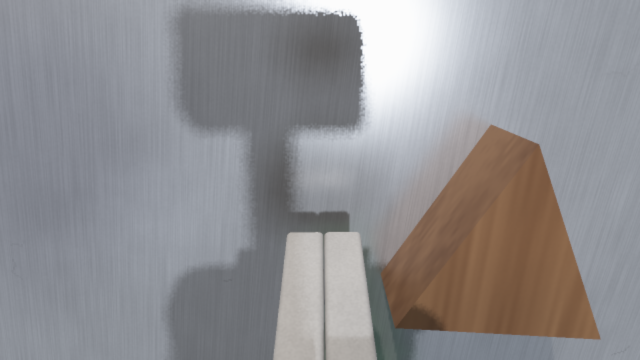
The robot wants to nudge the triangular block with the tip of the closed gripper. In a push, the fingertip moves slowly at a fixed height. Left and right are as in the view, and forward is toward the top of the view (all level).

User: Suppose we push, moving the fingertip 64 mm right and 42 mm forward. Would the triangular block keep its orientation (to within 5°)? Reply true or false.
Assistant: false
